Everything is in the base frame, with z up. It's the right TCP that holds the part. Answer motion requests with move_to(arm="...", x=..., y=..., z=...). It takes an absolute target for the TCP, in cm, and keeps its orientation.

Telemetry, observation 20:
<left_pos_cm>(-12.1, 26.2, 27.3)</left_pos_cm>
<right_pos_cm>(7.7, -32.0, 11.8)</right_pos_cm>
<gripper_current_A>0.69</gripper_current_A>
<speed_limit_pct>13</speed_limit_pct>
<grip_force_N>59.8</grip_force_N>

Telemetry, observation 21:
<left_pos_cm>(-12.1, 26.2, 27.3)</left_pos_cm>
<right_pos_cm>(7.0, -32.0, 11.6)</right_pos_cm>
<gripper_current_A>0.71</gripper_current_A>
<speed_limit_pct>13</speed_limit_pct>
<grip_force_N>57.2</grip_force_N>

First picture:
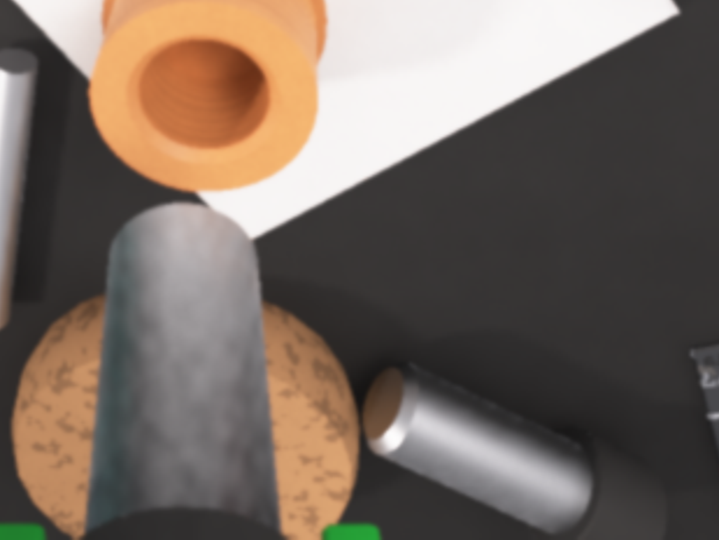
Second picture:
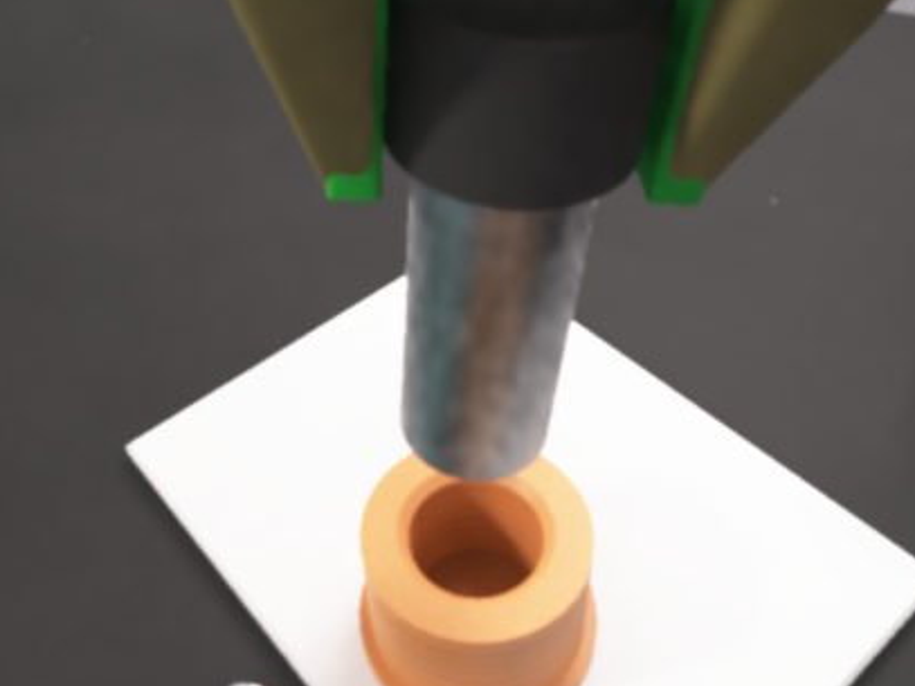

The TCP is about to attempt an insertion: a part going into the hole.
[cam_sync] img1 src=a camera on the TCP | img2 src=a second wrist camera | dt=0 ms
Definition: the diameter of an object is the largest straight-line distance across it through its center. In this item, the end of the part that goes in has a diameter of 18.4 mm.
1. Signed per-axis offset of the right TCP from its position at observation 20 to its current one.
(-0.7, 0.0, -0.2)
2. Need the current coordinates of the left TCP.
(-12.1, 26.2, 27.3)
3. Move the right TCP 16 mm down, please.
move_to(arm="right", x=7.0, y=-32.0, z=10.0)
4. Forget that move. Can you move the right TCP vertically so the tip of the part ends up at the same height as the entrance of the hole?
move_to(arm="right", x=7.0, y=-32.0, z=8.8)
